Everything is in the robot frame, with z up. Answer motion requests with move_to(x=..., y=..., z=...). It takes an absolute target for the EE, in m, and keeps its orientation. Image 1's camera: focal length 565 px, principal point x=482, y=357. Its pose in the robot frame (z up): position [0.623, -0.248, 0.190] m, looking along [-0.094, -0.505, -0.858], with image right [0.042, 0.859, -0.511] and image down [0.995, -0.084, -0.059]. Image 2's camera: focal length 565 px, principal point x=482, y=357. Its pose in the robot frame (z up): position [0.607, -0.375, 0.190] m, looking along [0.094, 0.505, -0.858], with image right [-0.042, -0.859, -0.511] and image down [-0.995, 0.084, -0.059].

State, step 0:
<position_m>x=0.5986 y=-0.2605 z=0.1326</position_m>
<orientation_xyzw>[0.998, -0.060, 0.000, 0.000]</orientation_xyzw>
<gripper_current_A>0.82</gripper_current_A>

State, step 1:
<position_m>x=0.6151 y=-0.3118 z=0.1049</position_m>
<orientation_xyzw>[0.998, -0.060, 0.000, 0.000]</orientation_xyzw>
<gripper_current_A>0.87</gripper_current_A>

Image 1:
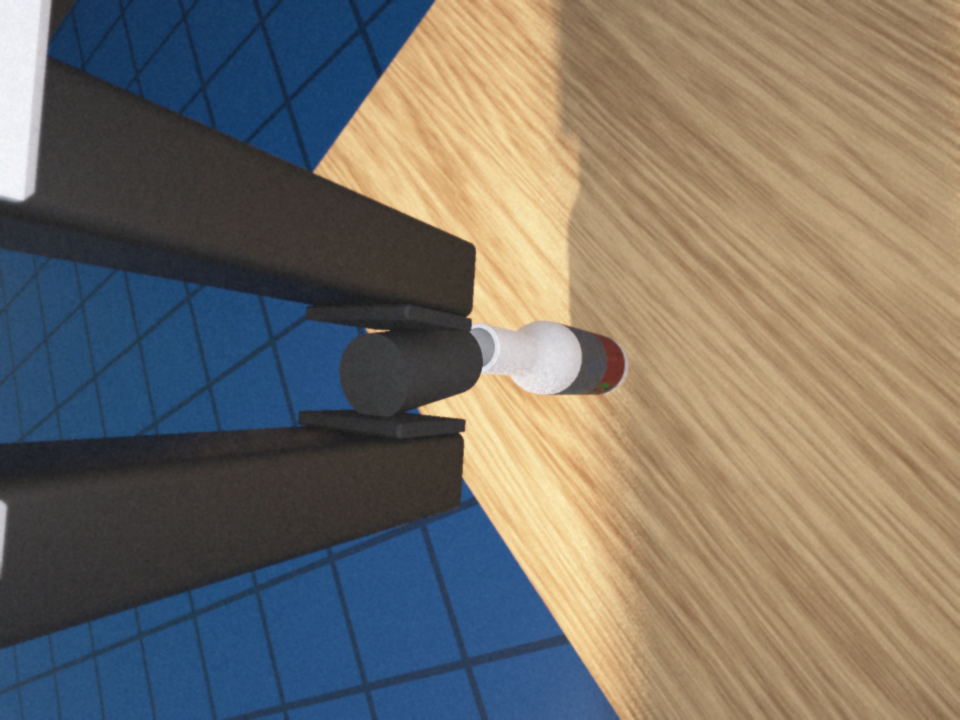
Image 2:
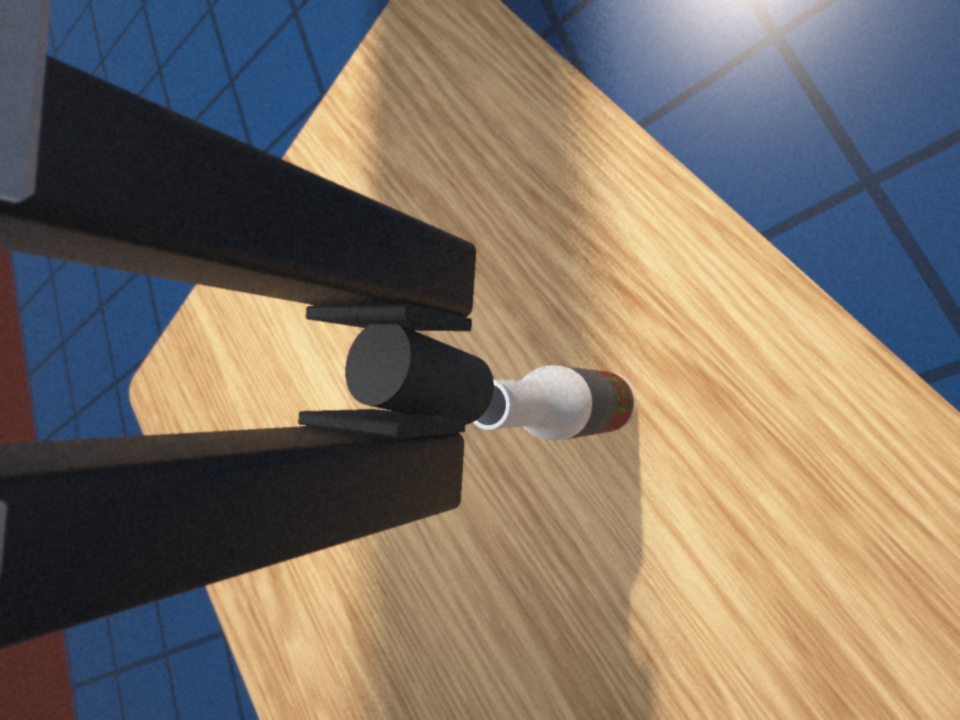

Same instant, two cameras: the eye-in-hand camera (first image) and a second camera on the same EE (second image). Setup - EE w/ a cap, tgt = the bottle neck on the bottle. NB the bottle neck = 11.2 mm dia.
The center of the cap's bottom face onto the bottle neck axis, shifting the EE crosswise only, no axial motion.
move_to(x=0.6120, y=-0.3115, z=0.1049)

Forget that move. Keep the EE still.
move_to(x=0.6151, y=-0.3118, z=0.1049)

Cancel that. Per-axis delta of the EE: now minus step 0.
x=0.0165 y=-0.0513 z=-0.0277
